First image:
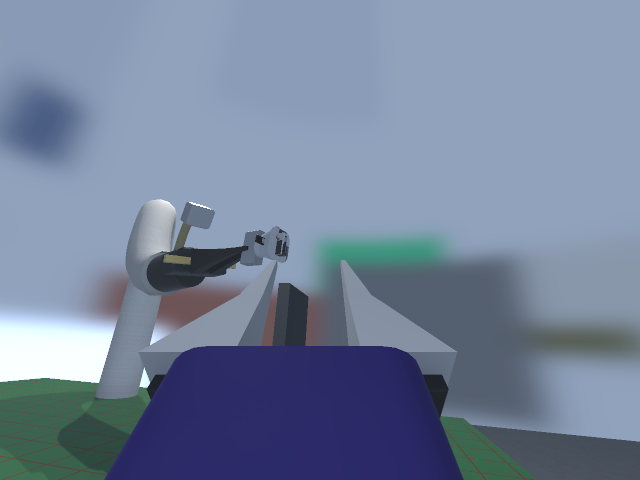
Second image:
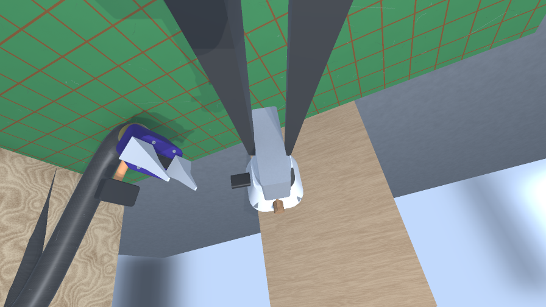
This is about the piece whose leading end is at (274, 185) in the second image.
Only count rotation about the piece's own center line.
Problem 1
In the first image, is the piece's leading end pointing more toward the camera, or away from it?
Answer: toward
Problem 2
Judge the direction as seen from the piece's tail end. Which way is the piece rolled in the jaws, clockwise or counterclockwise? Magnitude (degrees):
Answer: 9.9° counterclockwise
